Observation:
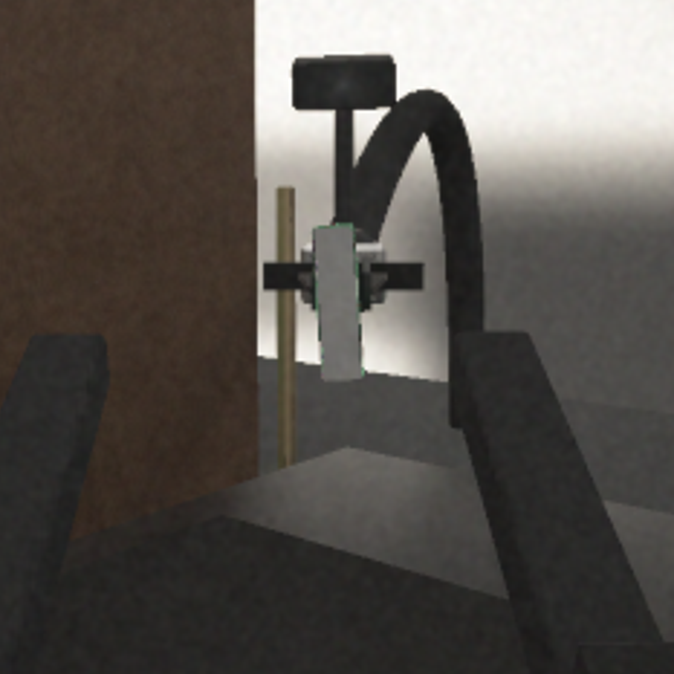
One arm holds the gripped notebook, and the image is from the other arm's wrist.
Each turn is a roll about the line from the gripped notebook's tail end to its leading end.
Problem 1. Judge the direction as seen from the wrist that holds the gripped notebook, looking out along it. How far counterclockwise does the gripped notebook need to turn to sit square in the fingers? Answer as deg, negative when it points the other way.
4
